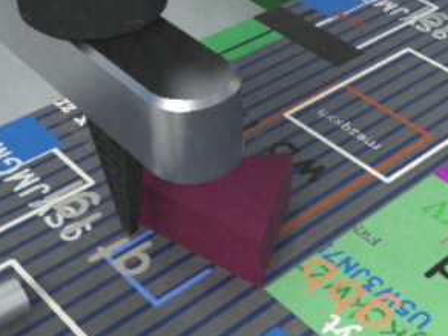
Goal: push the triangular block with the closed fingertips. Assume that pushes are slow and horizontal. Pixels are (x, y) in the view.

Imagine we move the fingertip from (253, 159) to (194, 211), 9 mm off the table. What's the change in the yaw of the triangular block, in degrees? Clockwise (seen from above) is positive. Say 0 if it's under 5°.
-23
